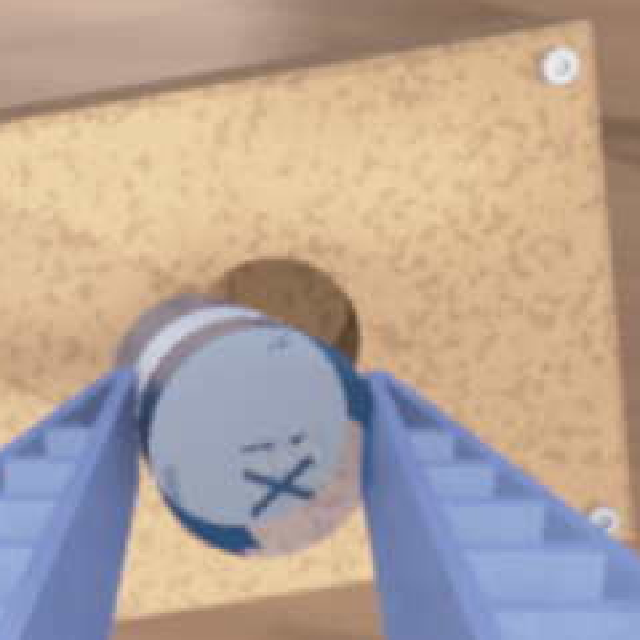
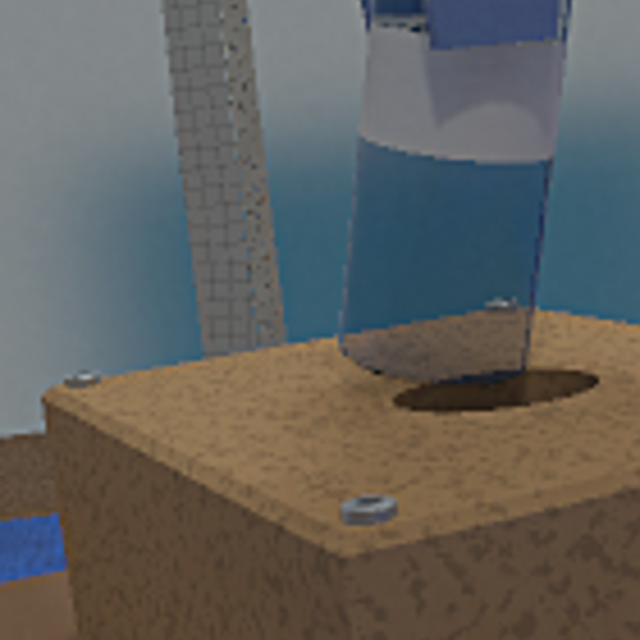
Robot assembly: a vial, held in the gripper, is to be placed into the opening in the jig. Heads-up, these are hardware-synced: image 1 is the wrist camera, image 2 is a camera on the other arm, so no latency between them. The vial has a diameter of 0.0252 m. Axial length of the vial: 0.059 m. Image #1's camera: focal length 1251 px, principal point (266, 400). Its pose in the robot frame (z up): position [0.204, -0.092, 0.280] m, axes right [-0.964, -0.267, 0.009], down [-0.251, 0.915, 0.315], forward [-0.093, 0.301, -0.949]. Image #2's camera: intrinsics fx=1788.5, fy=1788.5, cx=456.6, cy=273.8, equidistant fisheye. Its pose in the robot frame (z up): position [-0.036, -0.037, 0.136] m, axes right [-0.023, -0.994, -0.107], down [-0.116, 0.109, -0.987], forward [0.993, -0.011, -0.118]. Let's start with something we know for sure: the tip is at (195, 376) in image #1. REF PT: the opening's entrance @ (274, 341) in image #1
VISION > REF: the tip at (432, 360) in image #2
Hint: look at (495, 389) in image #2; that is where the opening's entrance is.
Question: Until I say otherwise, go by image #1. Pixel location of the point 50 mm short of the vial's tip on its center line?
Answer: (252, 430)
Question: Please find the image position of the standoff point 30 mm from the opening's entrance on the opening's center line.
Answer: (278, 403)
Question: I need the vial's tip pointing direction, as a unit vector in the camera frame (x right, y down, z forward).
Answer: [-0.19, -0.14, 0.97]
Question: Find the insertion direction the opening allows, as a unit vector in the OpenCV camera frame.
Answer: [-0.01, -0.31, 0.95]
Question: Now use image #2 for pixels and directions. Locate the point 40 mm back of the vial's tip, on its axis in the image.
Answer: (465, 61)
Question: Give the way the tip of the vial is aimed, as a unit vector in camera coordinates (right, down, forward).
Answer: [-0.11, 0.97, 0.24]
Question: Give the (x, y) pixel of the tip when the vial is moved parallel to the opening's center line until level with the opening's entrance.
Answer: (434, 381)
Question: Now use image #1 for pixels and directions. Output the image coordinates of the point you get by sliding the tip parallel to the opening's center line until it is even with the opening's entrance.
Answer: (195, 370)
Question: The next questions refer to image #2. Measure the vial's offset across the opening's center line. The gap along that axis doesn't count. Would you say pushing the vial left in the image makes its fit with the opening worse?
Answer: Yes
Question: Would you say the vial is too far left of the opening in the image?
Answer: Yes
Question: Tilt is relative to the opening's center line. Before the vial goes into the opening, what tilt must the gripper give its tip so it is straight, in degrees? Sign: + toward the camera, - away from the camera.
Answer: +7°
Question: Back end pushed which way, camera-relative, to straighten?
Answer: Away from the camera.
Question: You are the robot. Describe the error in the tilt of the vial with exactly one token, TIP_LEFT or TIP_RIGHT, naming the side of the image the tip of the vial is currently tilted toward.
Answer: TIP_LEFT
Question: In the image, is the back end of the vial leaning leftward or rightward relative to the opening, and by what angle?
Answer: Rightward, 12°
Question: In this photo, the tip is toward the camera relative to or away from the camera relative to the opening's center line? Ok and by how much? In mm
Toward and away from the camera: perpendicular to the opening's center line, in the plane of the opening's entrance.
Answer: away, 10.5 mm
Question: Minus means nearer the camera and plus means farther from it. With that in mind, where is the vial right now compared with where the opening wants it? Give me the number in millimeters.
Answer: +10.5 mm
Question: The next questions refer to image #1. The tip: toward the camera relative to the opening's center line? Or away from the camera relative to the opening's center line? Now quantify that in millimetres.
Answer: away, 5.3 mm
